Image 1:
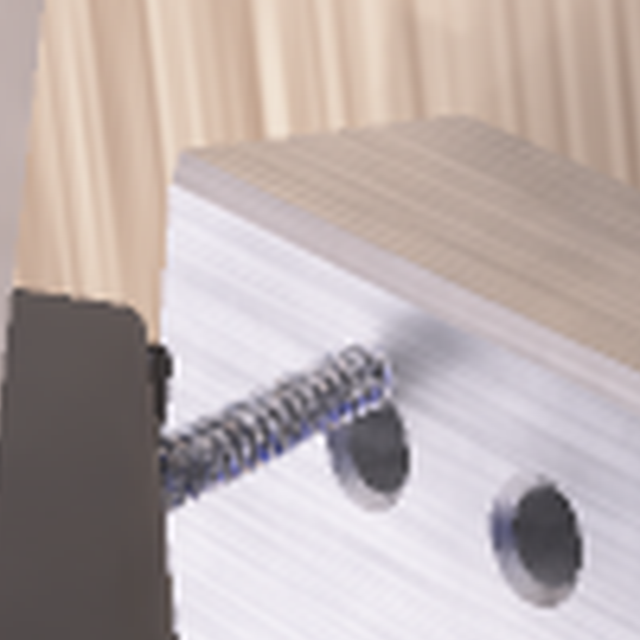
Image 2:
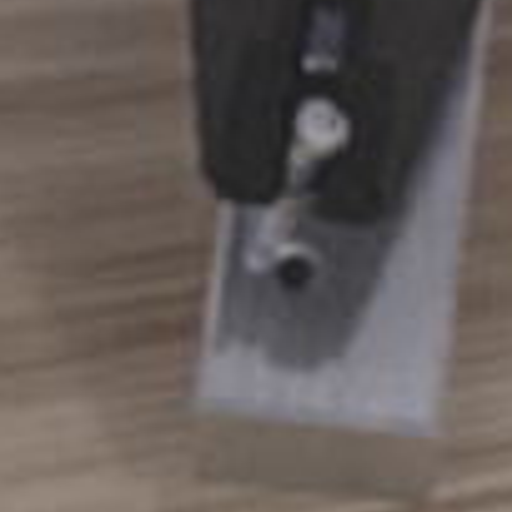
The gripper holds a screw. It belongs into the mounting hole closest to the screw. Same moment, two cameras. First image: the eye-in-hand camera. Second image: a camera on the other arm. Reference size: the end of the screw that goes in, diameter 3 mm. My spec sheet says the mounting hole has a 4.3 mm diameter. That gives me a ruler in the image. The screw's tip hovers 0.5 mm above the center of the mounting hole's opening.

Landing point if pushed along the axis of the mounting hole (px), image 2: (258, 261)
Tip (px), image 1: (371, 370)
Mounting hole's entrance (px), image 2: (294, 268)
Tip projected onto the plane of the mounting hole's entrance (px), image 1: (380, 368)
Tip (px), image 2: (258, 259)
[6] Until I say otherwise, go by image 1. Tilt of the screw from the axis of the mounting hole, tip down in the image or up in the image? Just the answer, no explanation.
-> Up
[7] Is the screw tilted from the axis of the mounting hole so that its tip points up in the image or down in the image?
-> Up
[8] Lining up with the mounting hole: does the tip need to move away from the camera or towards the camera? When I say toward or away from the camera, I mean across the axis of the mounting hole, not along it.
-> Away
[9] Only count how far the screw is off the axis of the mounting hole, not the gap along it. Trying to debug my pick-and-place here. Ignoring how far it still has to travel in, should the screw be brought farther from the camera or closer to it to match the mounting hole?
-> Farther
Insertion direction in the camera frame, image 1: [0.76, -0.17, 0.62]
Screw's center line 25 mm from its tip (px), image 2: (323, 122)
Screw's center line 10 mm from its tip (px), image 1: (187, 464)
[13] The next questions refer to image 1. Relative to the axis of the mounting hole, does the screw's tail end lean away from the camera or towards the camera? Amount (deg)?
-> Away, 3°
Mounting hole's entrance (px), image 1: (367, 447)
